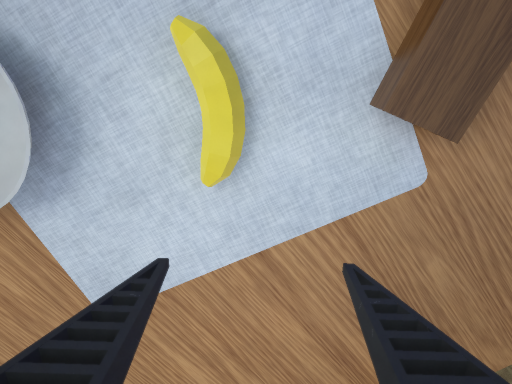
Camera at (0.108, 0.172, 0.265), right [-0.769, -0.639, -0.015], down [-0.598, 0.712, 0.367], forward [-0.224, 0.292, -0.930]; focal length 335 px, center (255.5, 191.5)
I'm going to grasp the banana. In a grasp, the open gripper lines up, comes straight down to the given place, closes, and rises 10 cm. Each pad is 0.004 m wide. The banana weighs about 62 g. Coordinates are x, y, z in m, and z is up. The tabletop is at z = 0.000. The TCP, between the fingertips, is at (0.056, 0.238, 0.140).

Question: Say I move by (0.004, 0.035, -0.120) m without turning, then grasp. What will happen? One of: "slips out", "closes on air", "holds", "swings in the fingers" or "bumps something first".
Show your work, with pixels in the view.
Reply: Open fingertips: (179, 203) and (274, 206)
Their height above the table: 0.021 m
Way in: clear.
Between the pads: nothing. They close 0.020 m to the side of it.
Answer: closes on air

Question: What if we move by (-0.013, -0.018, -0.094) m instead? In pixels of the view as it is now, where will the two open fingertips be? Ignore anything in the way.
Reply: (234, 178) and (344, 181)
